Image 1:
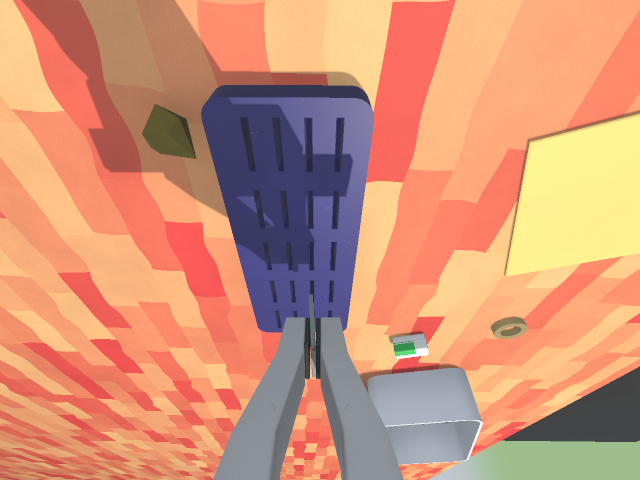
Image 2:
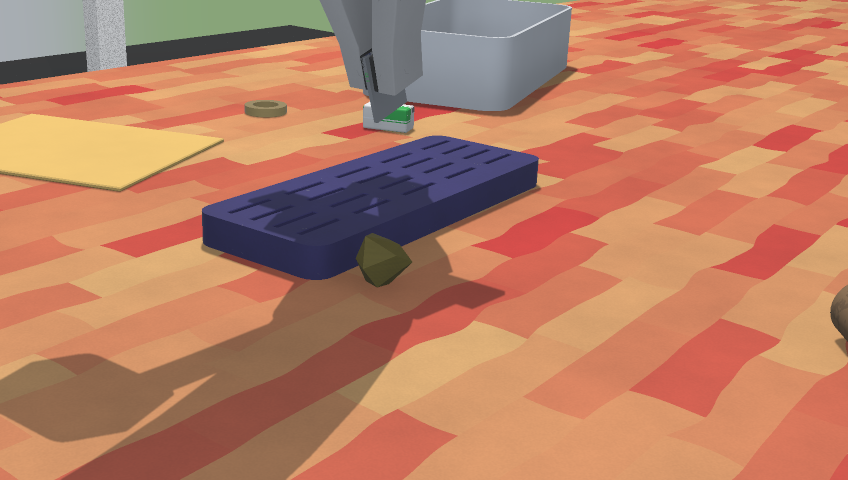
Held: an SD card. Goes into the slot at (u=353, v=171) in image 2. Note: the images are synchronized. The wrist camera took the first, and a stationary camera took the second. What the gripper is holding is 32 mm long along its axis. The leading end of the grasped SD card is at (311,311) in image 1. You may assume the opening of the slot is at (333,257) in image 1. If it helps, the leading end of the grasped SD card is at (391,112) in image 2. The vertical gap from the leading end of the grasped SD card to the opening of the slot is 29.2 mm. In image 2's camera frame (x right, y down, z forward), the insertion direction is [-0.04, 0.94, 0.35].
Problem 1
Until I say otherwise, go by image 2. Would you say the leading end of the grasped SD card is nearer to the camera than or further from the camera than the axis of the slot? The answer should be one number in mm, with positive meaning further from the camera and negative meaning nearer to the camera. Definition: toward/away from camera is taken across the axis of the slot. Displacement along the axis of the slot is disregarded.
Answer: 1.8
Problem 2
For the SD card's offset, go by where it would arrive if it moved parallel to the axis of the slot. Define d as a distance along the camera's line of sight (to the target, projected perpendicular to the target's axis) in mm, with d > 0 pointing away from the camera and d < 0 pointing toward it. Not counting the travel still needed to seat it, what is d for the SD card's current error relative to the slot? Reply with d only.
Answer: 1.8
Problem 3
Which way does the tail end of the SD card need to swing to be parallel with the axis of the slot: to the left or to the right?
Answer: Right
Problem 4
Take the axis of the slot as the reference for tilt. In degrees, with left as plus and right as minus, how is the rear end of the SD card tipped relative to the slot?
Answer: +12°
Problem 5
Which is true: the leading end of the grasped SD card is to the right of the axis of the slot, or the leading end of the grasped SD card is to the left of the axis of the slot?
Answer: Right
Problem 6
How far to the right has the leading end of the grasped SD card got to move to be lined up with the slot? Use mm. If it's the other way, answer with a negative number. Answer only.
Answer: -17.1
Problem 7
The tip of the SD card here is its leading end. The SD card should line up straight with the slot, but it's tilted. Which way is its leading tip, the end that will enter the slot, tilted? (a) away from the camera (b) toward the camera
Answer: a
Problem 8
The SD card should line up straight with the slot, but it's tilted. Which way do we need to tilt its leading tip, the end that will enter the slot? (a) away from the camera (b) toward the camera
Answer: b
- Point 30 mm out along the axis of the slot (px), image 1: (335,300)
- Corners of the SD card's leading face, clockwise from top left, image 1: (308,294), (312,294), (313,327), (309,327)
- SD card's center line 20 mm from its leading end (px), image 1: (312,339)
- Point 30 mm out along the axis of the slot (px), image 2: (354,110)
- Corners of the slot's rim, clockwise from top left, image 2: (334,176), (367,166), (371,167), (339,177)
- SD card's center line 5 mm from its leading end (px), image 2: (389,102)
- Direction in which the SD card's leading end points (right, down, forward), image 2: [0.16, 0.85, 0.51]
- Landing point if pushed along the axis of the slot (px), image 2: (389,171)
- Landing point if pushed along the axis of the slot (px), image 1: (312,270)
